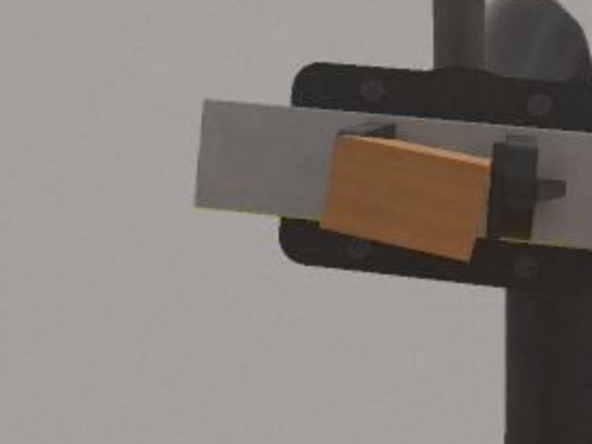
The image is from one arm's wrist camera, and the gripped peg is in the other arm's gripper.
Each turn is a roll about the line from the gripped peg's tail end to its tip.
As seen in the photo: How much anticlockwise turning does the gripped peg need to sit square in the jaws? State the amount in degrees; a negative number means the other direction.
+7
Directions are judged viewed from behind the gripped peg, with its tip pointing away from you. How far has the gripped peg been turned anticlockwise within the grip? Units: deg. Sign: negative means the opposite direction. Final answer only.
+7
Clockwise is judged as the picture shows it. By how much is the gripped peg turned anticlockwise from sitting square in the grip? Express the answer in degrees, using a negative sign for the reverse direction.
-7
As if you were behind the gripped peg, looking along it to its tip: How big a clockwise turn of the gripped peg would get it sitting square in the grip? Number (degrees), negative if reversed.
+7
